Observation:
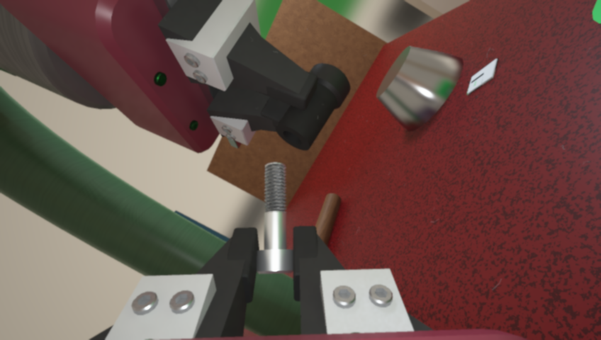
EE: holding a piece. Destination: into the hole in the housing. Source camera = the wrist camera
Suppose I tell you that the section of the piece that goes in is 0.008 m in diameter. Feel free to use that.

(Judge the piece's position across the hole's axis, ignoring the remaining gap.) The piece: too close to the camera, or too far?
Too close
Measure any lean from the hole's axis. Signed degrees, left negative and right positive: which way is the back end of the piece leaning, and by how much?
+31.1°
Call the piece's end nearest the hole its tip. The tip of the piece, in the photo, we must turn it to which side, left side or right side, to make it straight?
right
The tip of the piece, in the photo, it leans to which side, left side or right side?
left
